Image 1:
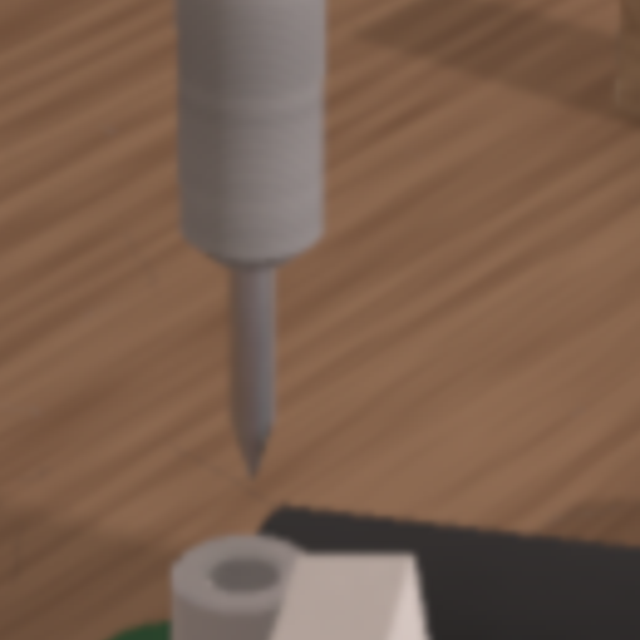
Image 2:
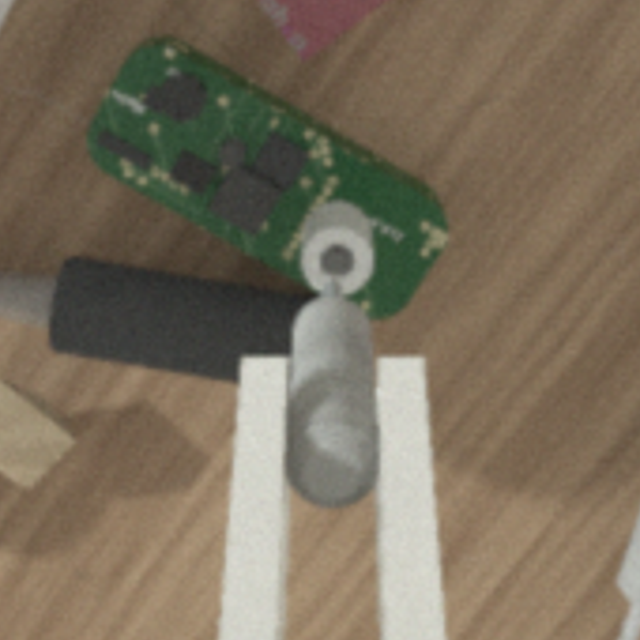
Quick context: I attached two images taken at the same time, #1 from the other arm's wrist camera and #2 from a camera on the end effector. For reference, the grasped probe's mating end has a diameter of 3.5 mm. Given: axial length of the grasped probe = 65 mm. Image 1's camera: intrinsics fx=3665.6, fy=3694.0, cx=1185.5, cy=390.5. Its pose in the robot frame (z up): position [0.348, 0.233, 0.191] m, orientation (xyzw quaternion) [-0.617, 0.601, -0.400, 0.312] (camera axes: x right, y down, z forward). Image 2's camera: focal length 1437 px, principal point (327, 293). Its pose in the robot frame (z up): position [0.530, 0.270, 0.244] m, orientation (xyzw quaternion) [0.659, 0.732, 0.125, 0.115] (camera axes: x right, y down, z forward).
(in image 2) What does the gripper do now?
It's lined up and straight, so push it straight in.

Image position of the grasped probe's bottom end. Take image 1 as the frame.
(252, 477)

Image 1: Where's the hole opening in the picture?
(243, 570)

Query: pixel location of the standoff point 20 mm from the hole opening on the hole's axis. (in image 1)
(242, 352)

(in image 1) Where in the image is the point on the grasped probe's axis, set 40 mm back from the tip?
(250, 13)

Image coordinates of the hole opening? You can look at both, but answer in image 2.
(337, 262)

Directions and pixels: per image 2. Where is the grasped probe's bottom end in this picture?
(332, 280)

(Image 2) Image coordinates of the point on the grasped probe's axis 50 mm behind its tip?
(332, 416)

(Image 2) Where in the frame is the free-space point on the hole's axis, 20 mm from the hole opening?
(337, 305)

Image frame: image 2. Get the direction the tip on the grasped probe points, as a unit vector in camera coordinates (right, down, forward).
[0.00, -0.34, 0.94]

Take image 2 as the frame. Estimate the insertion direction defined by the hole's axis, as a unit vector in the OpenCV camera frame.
[0.00, -0.34, 0.94]

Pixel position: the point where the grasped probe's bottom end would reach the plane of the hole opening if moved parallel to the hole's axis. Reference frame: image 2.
(332, 262)

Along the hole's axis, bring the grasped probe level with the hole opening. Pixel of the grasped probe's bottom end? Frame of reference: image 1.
(253, 569)
